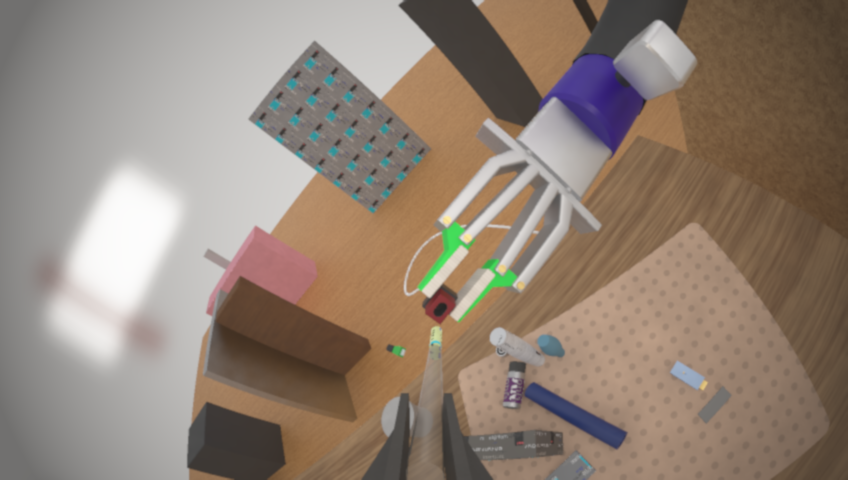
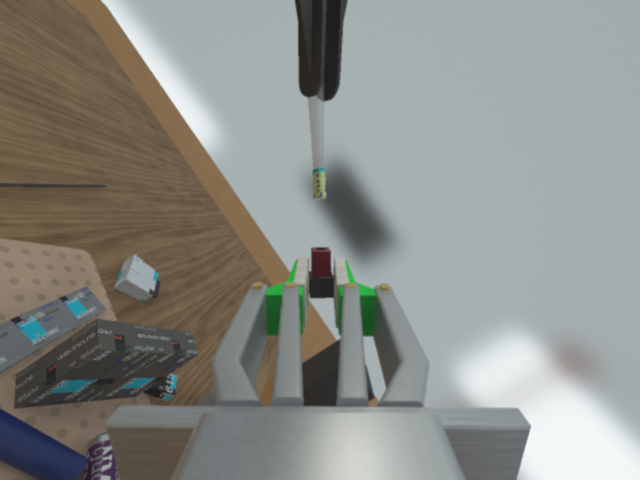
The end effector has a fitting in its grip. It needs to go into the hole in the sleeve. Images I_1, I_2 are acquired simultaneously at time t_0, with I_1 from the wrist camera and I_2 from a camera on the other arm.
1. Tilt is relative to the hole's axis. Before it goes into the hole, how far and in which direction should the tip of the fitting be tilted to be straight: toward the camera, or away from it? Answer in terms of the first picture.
5.4° away from the camera

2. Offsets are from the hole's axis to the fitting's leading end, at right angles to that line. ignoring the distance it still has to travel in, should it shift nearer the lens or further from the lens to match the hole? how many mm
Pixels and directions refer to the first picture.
nearer the lens, 3.1 mm

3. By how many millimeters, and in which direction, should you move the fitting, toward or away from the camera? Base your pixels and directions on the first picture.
3.1 mm toward the camera

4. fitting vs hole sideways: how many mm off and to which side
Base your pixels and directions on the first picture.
2.3 mm, left

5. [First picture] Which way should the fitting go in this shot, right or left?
It should go right.

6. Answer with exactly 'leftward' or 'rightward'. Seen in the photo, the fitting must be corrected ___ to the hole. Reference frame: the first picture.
rightward

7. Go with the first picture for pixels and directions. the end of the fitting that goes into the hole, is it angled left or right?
right

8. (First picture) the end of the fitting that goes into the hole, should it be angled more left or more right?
left

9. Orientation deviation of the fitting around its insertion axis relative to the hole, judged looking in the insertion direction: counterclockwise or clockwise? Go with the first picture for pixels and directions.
counterclockwise

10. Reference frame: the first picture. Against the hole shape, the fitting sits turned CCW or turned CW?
CCW
